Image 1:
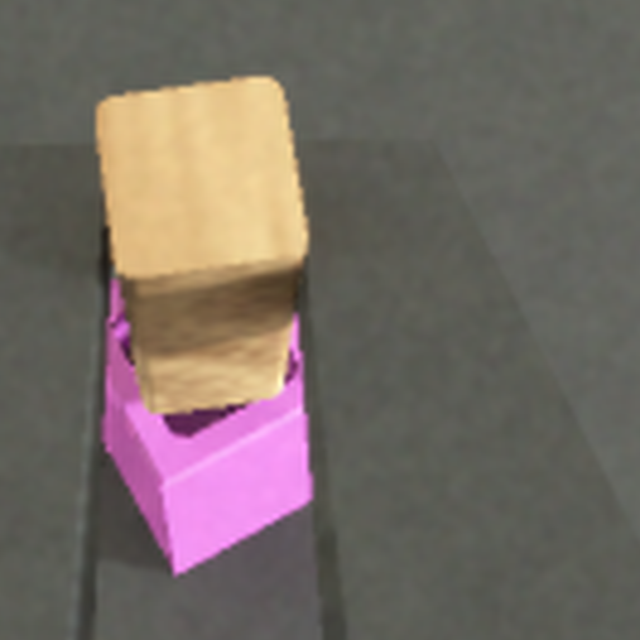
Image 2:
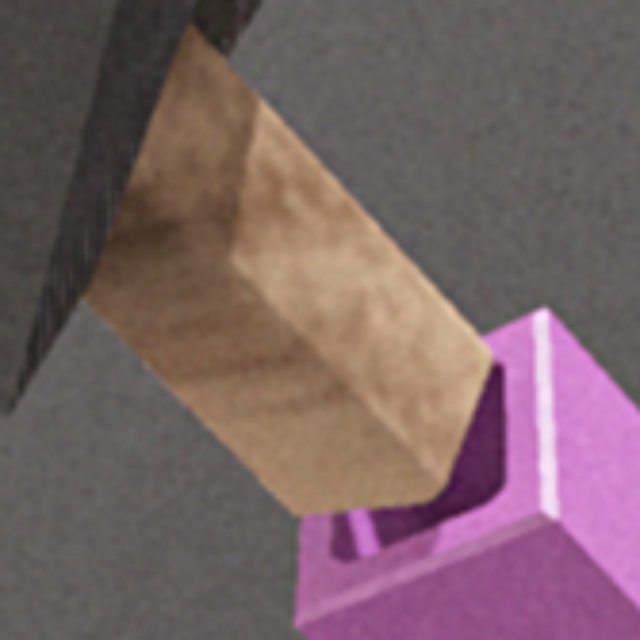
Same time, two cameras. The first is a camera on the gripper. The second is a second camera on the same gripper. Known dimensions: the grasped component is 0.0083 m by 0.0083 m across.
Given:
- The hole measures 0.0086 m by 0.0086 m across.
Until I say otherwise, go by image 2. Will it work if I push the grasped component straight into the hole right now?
No. Roll the grasped component 21° counterclockwise, as seen from its back end. Then guide it straight in.
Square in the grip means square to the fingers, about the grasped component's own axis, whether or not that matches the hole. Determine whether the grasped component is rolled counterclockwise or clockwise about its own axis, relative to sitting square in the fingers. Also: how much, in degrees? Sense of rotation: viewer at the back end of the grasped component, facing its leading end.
7° counterclockwise
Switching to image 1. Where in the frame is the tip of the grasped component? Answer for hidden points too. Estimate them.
[204, 337]
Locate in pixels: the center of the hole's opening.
[204, 345]
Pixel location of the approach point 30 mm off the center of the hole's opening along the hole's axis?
[201, 187]
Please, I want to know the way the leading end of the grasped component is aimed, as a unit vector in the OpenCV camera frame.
[0.01, 0.30, 0.95]
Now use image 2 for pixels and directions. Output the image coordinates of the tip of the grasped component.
[390, 431]
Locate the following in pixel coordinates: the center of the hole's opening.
[417, 460]
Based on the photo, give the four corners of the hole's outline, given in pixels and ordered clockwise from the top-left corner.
[338, 428], [502, 353], [506, 495], [331, 568]
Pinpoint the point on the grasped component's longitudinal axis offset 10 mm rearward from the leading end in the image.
[249, 283]
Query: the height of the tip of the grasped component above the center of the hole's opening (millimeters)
2.0
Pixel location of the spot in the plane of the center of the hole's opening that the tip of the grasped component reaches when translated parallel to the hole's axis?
[417, 460]
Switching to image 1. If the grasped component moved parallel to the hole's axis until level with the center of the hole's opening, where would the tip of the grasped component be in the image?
[204, 345]
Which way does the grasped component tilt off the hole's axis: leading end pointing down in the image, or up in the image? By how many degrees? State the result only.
0°
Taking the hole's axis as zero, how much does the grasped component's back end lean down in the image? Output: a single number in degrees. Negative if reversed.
0
